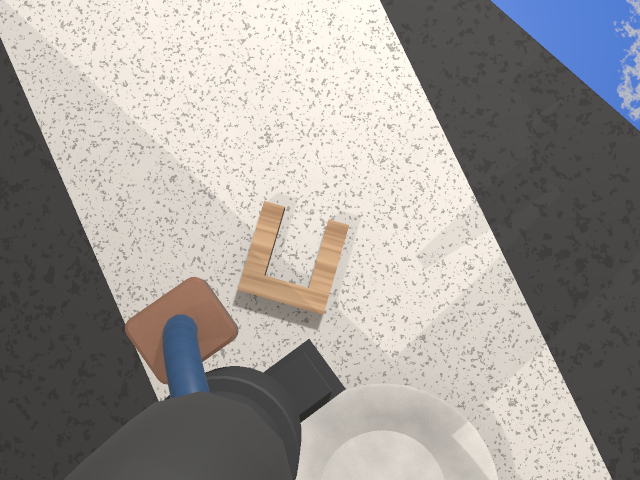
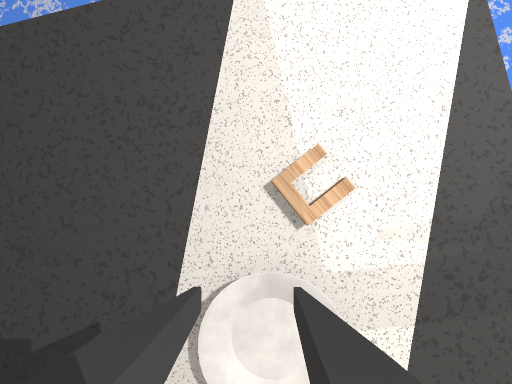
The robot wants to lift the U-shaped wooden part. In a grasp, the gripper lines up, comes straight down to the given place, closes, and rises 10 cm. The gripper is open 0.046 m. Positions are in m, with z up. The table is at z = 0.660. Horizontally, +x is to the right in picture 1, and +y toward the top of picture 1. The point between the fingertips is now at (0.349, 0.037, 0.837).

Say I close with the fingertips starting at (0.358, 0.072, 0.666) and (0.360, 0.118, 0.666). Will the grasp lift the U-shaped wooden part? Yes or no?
Yes
